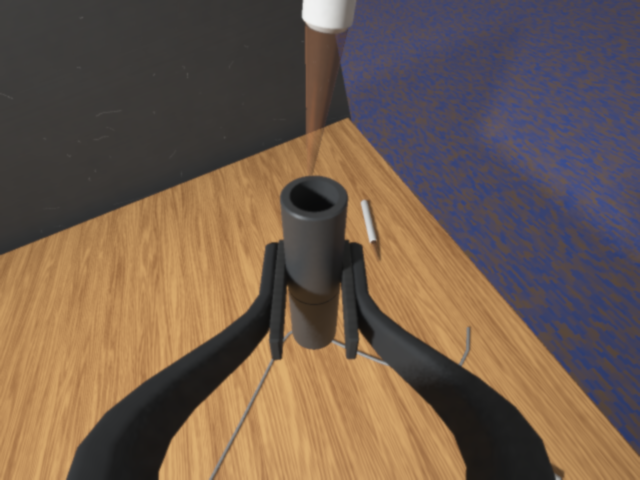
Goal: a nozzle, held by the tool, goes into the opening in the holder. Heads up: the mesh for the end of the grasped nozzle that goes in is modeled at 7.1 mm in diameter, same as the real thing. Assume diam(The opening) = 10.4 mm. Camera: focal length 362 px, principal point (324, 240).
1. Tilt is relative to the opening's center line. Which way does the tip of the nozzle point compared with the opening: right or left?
Left

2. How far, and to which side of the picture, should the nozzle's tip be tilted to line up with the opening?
6° to the right

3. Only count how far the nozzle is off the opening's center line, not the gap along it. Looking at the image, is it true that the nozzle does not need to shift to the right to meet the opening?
No

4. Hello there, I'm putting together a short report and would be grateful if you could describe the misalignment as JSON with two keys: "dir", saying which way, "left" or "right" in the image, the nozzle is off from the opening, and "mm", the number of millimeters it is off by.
{"dir": "left", "mm": 0.8}

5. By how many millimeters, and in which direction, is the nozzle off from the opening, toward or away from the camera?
7.4 mm away from the camera

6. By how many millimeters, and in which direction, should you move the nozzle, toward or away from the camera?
7.4 mm toward the camera

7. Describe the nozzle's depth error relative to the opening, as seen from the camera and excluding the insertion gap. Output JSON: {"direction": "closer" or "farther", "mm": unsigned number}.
{"direction": "farther", "mm": 7.4}
